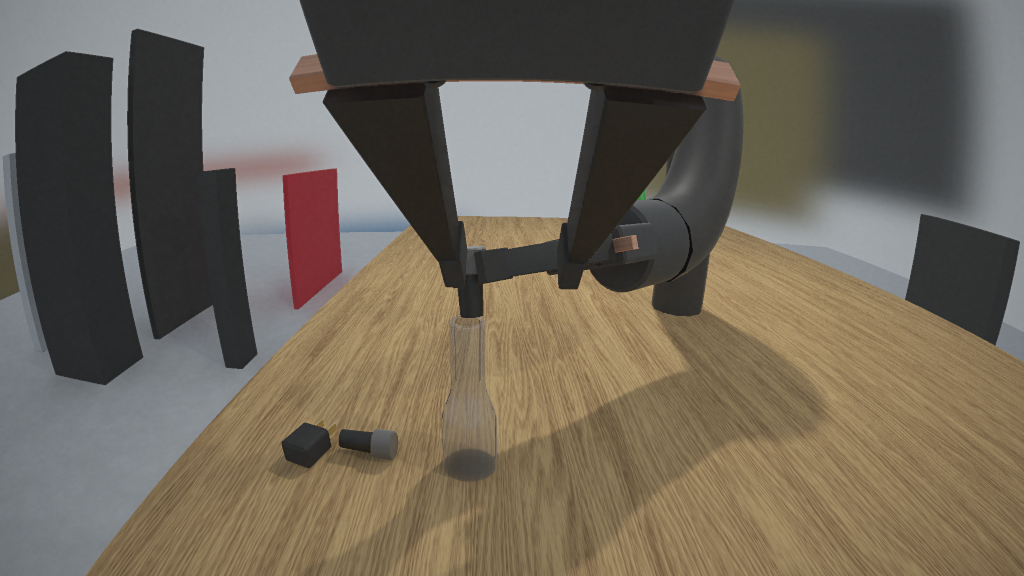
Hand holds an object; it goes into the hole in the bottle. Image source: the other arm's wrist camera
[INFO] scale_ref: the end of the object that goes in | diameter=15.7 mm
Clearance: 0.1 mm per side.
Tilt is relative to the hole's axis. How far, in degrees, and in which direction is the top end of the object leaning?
3° to the left
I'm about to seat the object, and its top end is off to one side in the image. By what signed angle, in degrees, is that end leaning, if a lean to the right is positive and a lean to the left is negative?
-3°
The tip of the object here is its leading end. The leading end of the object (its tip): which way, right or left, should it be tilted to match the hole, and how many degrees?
Left, 3°
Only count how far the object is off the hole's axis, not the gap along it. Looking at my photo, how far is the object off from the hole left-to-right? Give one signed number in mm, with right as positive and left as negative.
+2.9 mm
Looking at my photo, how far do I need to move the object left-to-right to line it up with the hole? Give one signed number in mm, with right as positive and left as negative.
-2.9 mm
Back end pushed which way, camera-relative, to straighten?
Toward the camera.
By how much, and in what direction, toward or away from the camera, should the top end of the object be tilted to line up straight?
8° toward the camera
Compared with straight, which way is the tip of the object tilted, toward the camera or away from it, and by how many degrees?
Toward the camera, 8°
